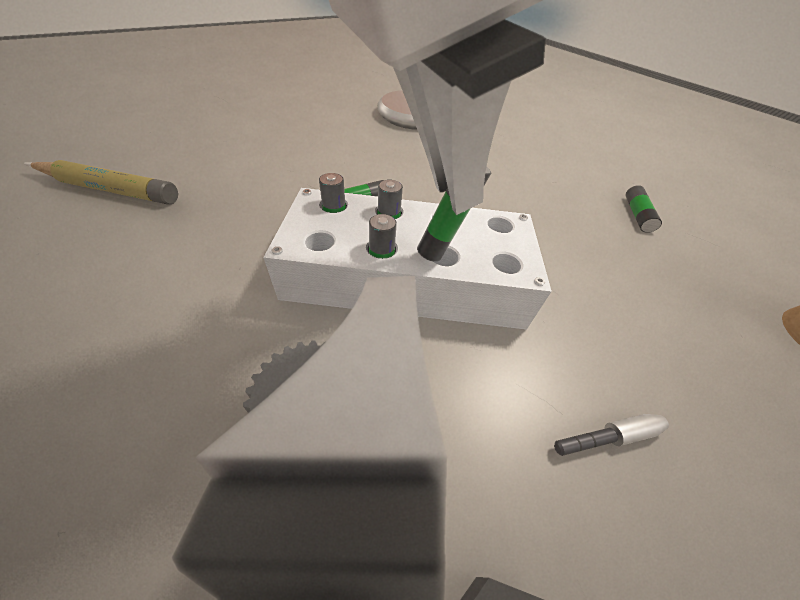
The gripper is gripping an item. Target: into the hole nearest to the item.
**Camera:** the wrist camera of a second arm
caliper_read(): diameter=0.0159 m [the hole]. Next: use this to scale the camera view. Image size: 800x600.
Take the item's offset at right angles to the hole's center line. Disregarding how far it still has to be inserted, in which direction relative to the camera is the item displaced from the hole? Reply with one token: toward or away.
toward

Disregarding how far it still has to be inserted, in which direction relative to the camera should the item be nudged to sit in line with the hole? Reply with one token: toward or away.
away

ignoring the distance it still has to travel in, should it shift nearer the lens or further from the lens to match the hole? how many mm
further from the lens, 5.4 mm

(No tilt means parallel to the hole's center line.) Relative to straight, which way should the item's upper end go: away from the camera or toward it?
Its upper end should go toward the camera.

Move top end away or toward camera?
toward

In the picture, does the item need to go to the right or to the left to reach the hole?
It needs to go to the right.

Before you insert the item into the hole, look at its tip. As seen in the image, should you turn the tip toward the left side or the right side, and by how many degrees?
The right side, 16 degrees

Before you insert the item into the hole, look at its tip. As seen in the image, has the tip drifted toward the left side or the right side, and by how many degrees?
The left side, 16 degrees

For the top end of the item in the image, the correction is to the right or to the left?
left
